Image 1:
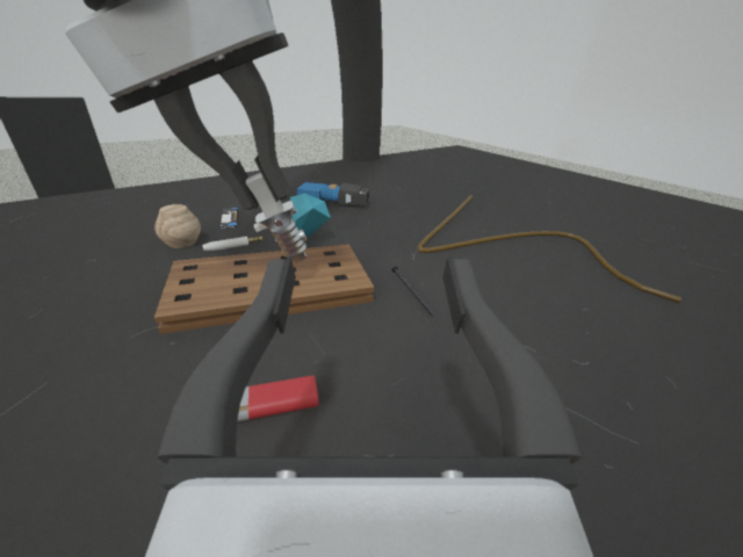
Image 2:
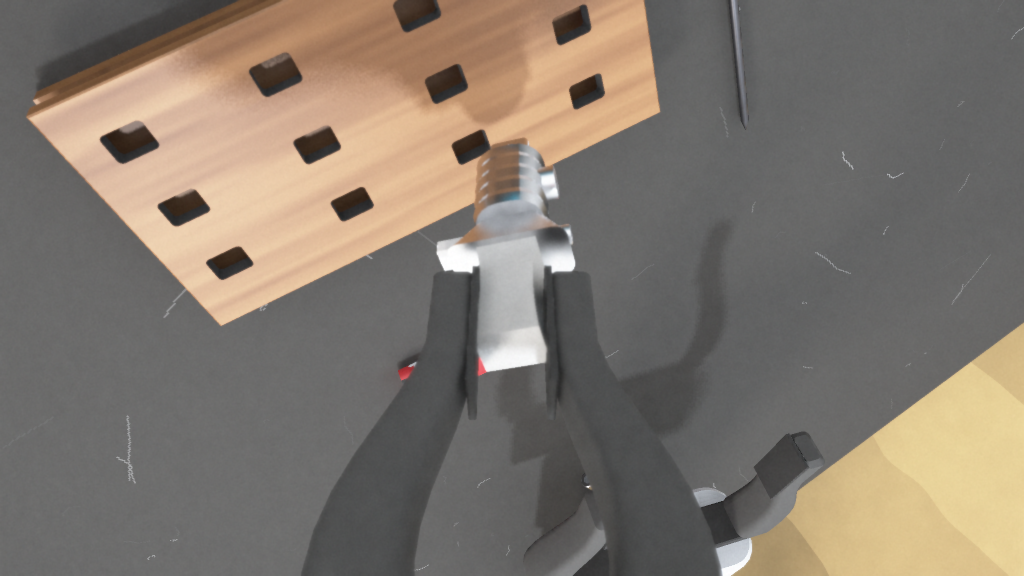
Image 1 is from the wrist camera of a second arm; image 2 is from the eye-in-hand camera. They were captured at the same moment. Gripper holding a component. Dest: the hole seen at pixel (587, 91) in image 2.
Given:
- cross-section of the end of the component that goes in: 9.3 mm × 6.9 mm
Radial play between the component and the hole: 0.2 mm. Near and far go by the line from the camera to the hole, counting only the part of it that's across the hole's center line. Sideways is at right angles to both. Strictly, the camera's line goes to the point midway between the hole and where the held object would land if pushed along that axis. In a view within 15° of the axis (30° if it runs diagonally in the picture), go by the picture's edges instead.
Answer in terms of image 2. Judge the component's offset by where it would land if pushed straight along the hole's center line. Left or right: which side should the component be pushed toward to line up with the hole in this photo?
right
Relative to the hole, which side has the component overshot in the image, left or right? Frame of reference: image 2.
Left
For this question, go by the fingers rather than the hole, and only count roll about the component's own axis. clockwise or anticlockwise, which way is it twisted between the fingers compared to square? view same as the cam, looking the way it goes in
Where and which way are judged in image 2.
anticlockwise
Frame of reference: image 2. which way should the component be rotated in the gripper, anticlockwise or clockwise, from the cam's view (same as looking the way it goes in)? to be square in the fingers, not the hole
clockwise
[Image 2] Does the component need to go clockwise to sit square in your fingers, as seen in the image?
Yes
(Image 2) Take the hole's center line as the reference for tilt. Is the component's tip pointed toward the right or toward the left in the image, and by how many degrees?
Toward the right, 19°
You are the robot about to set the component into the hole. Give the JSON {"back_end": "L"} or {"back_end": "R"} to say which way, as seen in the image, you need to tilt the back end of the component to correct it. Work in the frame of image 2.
{"back_end": "R"}
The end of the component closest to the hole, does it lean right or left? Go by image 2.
It leans right.
